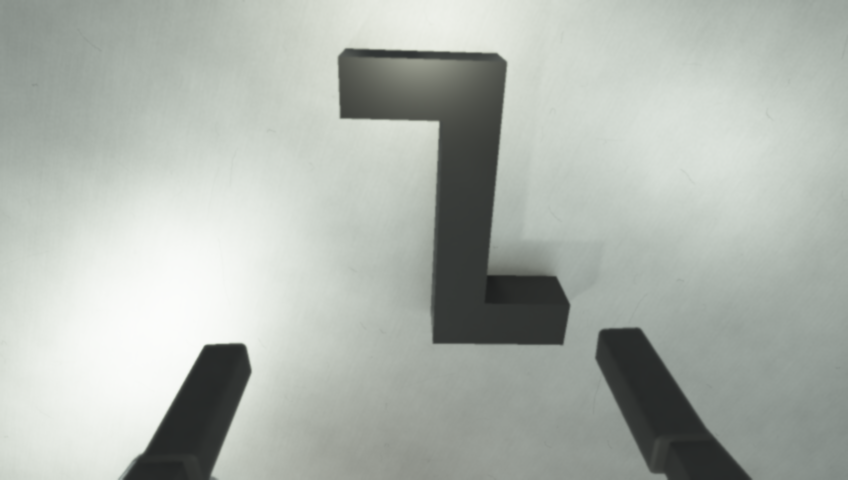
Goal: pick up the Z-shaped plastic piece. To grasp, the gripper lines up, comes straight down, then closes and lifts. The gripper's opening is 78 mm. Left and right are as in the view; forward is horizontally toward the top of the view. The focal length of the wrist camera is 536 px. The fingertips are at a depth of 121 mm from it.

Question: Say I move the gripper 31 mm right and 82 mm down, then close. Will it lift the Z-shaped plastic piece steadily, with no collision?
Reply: Yes

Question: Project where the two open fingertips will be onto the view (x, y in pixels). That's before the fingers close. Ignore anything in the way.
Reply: (396, 211) and (610, 203)
